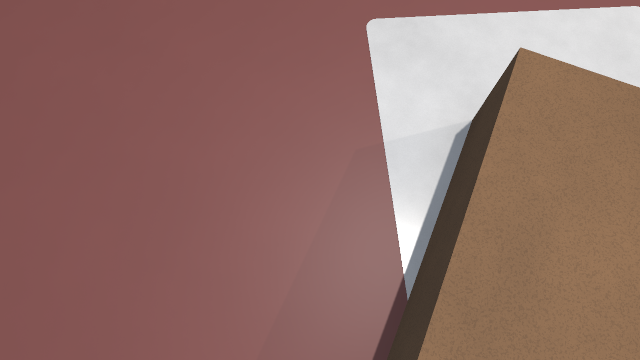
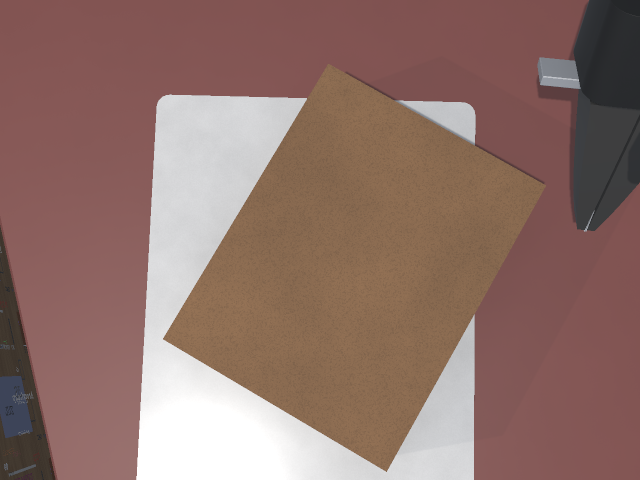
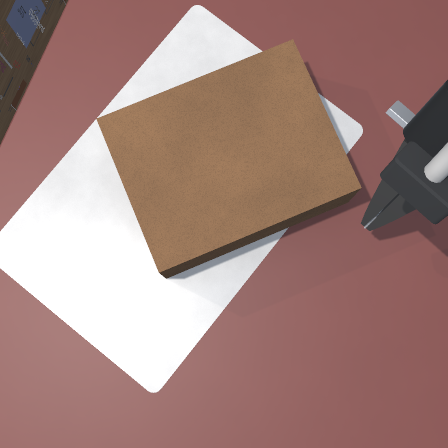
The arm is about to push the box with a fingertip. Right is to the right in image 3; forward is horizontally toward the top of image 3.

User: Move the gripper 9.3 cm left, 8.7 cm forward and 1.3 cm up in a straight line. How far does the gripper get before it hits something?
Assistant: About 1.9 cm
